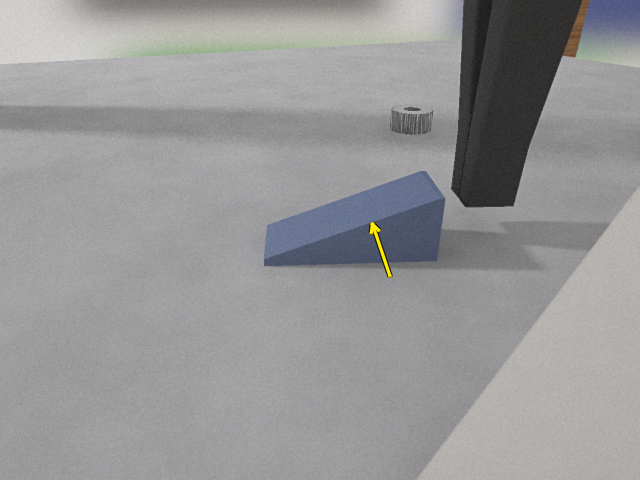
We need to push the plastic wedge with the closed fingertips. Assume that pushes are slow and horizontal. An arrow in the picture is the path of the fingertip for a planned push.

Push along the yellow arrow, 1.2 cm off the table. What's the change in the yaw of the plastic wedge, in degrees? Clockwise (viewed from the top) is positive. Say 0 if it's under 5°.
0
